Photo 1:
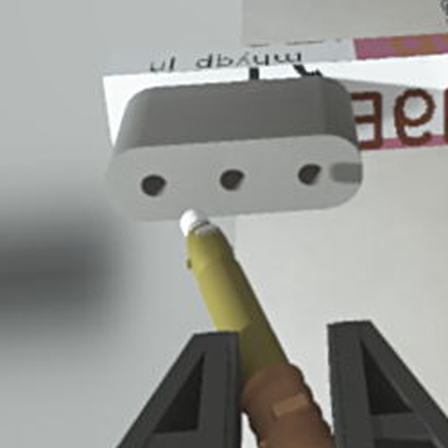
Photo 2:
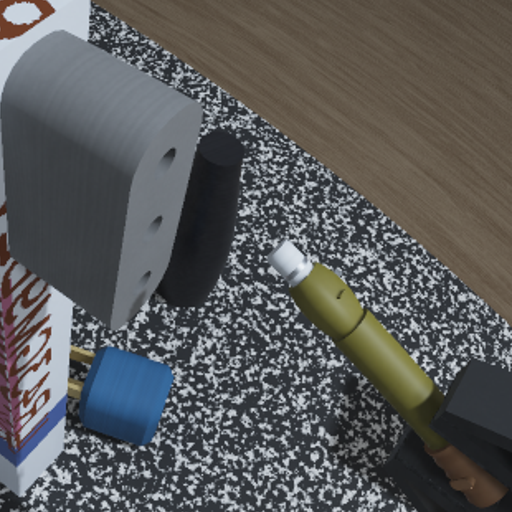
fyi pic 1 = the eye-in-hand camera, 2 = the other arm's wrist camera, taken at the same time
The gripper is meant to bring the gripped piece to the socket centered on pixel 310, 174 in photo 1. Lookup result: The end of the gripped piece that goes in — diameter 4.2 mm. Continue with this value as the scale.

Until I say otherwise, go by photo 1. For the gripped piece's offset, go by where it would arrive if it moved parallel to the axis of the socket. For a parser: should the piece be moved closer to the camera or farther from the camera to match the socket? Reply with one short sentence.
It should be moved farther from the camera.

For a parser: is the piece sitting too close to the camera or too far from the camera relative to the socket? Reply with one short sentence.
It is too close to the camera.

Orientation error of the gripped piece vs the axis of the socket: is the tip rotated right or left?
Left

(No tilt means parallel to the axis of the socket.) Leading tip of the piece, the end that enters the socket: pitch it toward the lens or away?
Toward the lens

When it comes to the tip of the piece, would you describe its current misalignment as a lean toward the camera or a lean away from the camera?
Away
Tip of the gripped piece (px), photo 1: (193, 218)
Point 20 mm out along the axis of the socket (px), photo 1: (316, 249)
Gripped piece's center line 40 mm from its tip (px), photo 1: (280, 406)
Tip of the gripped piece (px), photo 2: (276, 249)
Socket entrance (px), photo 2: (141, 283)
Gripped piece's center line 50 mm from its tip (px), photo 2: (491, 485)
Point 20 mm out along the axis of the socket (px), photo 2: (244, 356)
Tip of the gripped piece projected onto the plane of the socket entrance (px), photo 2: (178, 185)
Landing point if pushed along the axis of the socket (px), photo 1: (200, 158)

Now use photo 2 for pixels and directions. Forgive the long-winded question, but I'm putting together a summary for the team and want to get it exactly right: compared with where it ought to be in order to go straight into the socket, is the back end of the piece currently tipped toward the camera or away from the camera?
Away

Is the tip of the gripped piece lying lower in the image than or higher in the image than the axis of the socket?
Higher

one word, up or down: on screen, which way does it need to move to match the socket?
down

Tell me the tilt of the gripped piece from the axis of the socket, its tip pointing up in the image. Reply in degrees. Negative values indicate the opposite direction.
9.9
